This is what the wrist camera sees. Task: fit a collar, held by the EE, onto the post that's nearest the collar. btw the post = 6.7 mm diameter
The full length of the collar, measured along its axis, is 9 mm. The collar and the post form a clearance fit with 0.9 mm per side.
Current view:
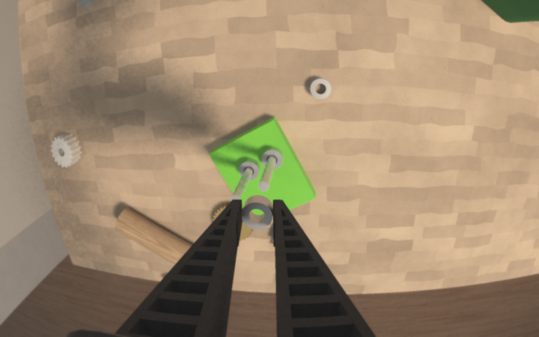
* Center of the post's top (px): (263, 186)
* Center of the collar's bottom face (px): (258, 208)
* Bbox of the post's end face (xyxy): [258, 181, 268, 191]
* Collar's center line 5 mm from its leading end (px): (257, 212)
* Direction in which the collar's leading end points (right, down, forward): [0.08, -0.36, 0.93]
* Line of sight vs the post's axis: 26°
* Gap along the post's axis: 28.9 mm
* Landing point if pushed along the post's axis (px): (265, 186)
